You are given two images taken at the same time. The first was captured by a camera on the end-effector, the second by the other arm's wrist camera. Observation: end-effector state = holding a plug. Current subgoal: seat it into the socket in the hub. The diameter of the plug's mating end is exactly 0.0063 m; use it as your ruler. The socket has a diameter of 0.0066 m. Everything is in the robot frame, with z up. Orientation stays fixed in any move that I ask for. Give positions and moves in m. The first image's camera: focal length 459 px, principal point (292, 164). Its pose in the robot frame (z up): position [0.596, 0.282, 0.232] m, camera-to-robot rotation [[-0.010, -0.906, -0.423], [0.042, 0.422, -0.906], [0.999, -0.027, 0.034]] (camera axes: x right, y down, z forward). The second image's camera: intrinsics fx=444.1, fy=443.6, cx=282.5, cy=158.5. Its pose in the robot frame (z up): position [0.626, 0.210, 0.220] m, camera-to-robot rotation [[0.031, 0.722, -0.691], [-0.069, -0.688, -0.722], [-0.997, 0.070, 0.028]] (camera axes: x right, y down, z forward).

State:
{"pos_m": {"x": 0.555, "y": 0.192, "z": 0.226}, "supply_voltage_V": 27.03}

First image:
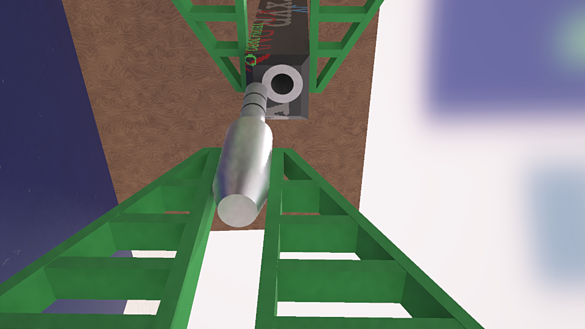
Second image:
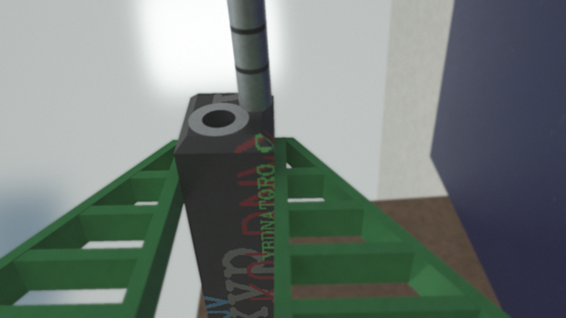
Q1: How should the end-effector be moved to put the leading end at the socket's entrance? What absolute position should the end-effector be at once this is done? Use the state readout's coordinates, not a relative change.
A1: {"x": 0.557, "y": 0.191, "z": 0.233}
